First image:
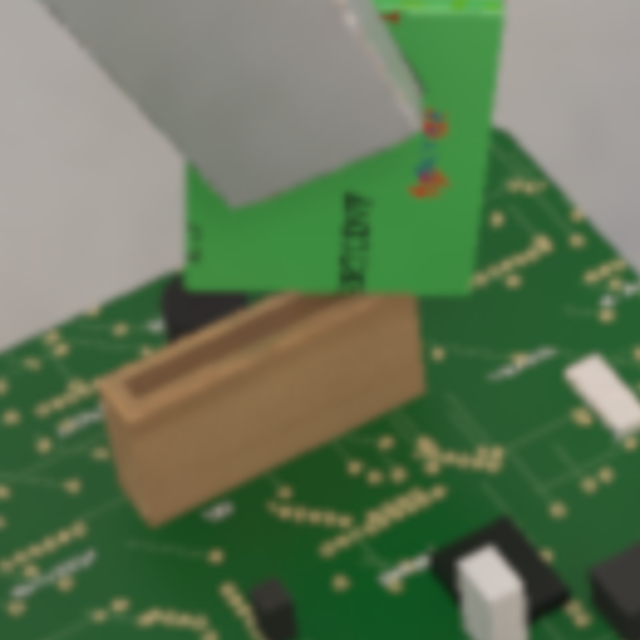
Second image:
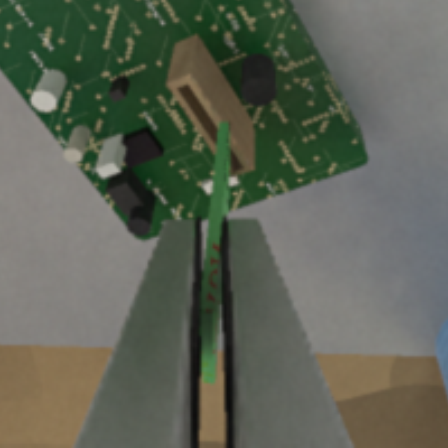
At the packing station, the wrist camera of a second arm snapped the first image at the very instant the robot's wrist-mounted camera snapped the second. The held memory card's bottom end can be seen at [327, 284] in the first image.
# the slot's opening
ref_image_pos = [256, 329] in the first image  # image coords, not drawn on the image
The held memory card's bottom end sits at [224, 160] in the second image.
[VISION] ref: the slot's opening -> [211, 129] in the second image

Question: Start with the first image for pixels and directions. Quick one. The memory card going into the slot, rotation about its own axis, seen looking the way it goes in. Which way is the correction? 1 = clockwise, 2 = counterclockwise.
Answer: 2

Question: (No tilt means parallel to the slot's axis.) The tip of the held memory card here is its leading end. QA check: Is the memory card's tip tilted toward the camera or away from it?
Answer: The tip is tilted 3° away from the camera.

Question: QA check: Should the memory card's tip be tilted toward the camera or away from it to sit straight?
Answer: The tip should be tilted 3° toward the camera.

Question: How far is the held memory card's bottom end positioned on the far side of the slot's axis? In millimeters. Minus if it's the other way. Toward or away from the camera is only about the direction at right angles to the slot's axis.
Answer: +2

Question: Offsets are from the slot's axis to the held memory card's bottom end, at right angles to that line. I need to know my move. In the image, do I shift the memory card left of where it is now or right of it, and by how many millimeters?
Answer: Left of it, 6 mm

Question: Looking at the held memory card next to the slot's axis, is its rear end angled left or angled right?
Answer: right

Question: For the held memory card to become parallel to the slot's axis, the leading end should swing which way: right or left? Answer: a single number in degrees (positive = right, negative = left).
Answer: +8
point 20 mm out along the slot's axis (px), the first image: [226, 154]
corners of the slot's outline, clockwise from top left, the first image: [120, 381], [373, 260], [388, 278], [135, 400]
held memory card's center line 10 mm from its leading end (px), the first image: [333, 201]
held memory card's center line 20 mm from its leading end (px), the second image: [215, 265]
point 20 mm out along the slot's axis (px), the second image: [203, 218]
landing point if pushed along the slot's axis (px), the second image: [224, 153]
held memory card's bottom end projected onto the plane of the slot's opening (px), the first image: [329, 299]
